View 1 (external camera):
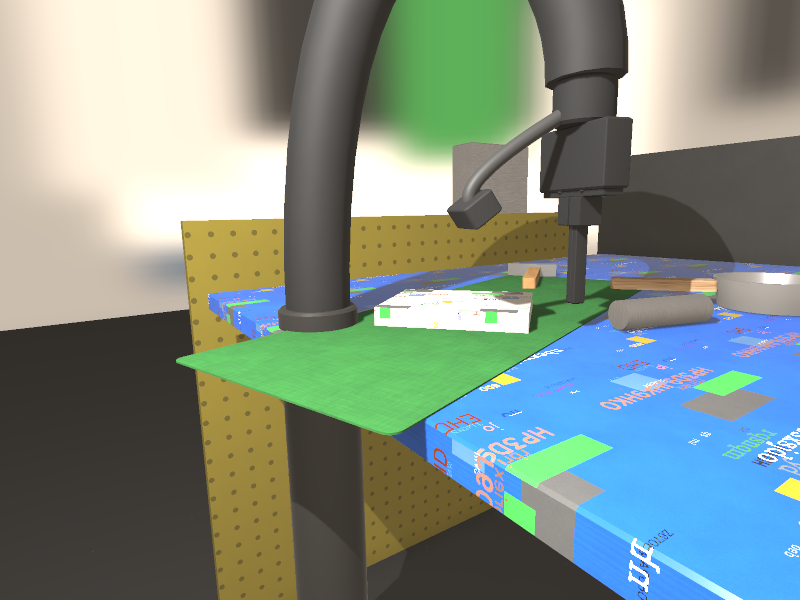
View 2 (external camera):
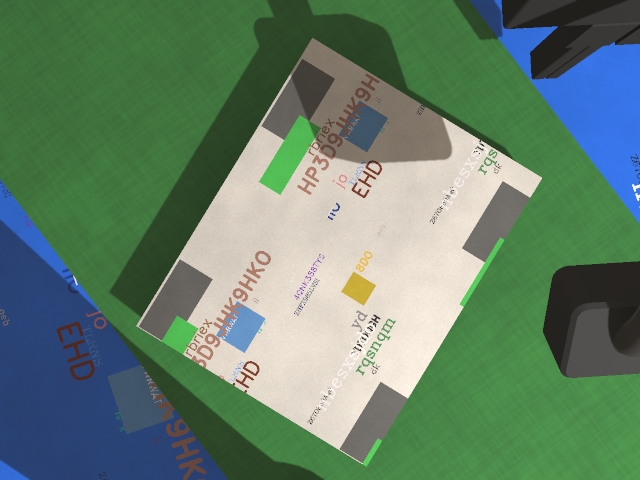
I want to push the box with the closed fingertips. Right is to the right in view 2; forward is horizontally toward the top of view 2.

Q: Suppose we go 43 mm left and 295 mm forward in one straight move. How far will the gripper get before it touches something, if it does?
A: About 225 mm
